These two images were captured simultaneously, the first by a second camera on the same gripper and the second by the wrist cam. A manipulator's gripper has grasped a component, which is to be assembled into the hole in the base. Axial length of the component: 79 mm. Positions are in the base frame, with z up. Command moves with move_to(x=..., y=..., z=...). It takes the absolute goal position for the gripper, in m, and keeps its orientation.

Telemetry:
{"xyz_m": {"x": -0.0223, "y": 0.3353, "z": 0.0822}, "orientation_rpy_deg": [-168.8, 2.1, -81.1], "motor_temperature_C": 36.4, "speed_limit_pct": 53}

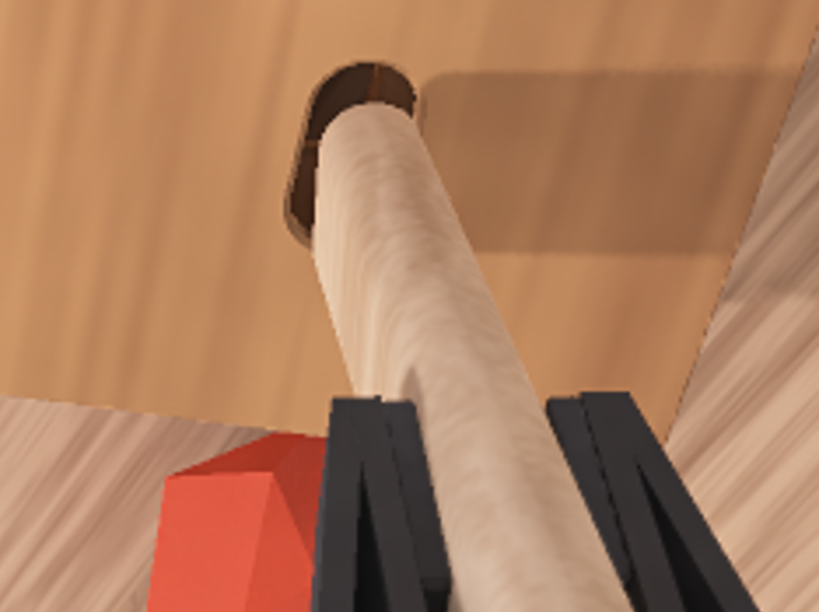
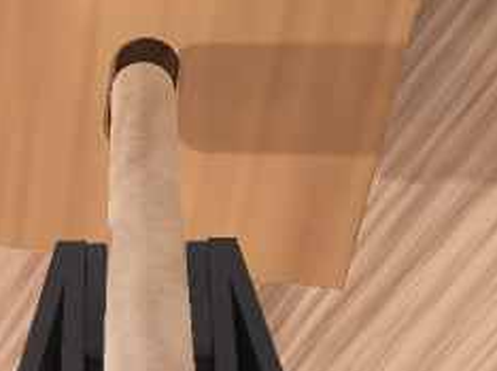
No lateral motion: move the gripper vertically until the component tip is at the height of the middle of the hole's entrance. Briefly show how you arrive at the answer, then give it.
Now at {"x": -0.0223, "y": 0.3353, "z": 0.0822}
Move by {"x": 0.0000, "y": 0.0000, "z": -0.0067}
x: -0.0223 + 0.0000 = -0.0223
y: 0.3353 + 0.0000 = 0.3353
z: 0.0822 - 0.0067 = 0.0755
So: move_to(x=-0.0223, y=0.3353, z=0.0755)
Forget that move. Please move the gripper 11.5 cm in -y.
move_to(x=-0.0223, y=0.2203, z=0.0822)
